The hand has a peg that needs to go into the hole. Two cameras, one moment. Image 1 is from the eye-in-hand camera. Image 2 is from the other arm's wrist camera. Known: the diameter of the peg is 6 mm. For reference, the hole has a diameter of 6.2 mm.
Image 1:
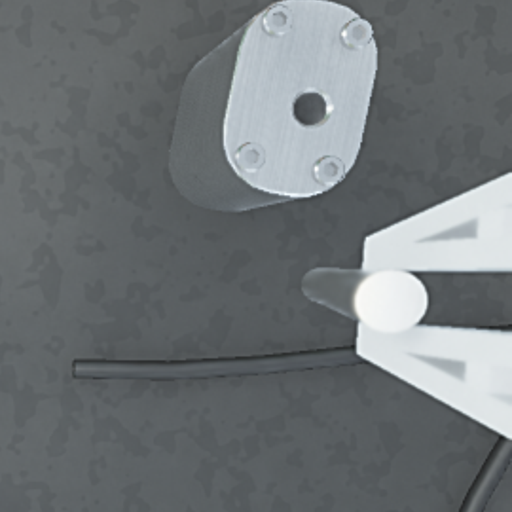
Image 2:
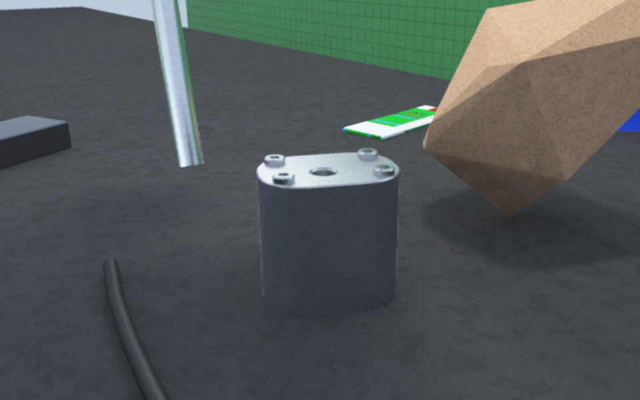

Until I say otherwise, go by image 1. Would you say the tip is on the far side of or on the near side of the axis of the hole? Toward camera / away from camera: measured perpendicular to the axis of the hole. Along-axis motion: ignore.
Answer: near side
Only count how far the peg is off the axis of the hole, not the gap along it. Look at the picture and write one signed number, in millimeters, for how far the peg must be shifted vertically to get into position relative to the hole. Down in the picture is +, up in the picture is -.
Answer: -32 mm
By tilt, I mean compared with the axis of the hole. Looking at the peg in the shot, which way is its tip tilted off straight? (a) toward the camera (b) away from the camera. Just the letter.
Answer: b
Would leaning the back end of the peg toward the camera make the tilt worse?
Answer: Yes
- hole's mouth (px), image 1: (311, 107)
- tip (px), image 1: (319, 284)
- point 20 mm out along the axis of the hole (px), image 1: (369, 81)
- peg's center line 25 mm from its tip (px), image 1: (334, 288)
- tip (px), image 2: (191, 166)
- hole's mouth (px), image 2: (323, 171)
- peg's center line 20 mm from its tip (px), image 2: (177, 79)
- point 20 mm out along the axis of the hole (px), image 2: (323, 91)
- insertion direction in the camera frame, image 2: [0.01, 0.94, 0.35]
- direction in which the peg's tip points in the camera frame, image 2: [0.15, 0.99, 0.04]
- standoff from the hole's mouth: 0.6 cm
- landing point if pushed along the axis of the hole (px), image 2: (193, 188)
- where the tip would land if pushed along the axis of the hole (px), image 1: (305, 284)
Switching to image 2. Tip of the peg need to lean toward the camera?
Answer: No
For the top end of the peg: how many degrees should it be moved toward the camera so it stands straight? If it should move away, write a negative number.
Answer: +19°
